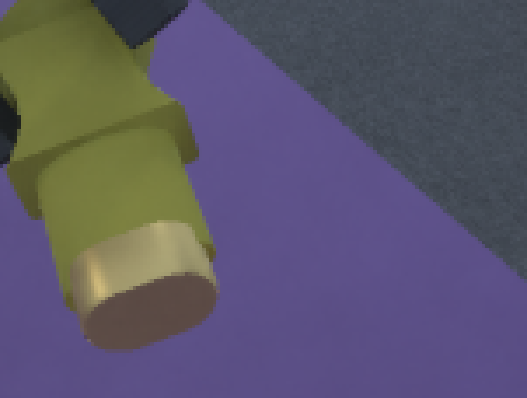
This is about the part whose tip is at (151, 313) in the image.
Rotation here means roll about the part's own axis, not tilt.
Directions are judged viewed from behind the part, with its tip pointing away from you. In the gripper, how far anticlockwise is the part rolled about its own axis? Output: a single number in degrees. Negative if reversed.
26
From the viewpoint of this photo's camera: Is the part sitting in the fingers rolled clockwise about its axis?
yes
